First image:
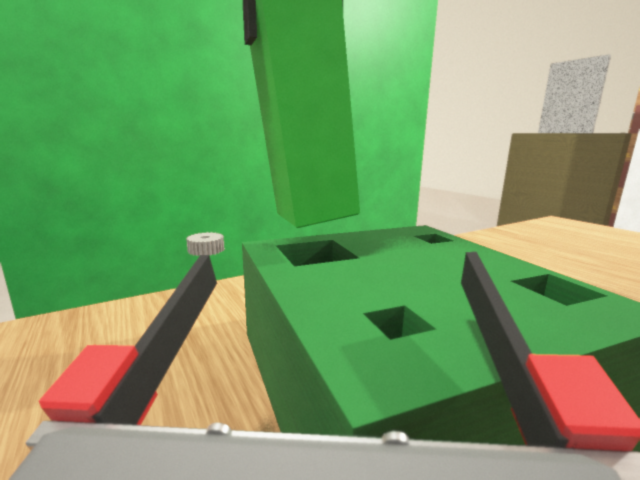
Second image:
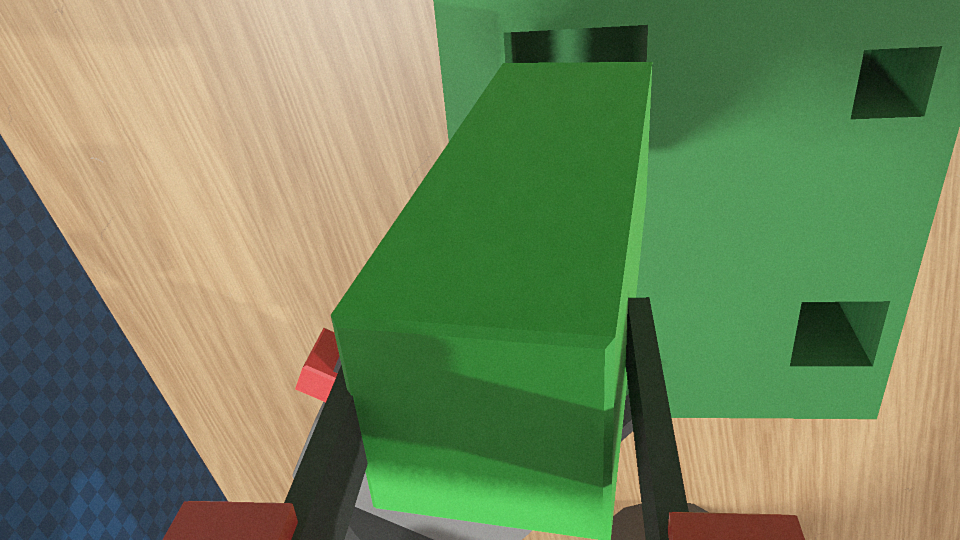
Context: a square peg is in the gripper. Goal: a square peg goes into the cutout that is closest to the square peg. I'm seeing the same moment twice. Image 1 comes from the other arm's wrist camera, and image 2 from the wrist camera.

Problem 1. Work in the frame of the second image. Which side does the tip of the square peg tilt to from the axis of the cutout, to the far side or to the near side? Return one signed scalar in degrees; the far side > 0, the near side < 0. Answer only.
1
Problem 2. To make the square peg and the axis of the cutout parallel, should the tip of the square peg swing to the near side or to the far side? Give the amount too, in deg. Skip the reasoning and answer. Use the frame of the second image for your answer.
1° to the near side
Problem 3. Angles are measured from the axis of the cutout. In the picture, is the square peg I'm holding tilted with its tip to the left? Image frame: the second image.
No
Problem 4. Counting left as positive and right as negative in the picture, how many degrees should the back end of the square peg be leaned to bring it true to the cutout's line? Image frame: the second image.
-8°
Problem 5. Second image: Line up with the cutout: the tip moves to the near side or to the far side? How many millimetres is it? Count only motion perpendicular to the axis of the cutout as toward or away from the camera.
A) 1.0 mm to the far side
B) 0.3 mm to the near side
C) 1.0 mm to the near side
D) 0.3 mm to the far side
C
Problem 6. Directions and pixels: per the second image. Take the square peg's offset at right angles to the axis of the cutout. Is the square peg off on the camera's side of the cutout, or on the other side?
the other side
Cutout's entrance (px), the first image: (315,251)
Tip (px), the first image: (316,215)
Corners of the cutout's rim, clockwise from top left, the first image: (275,245), (332,239), (360,258), (294,266)
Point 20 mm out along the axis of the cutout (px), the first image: (316,221)
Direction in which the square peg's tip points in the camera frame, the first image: [0.12, 0.94, 0.32]
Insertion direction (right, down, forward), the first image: [-0.01, 0.96, 0.28]
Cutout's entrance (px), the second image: (575,97)
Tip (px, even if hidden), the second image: (577,131)
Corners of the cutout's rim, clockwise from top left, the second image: (503,32), (648,24), (642,158), (511,162)
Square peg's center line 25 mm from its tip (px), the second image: (564,168)
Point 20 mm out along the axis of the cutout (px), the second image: (576,122)
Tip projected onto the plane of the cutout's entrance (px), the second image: (575,101)
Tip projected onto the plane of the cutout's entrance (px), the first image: (316,252)
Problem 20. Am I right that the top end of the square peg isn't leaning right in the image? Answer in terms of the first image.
Yes
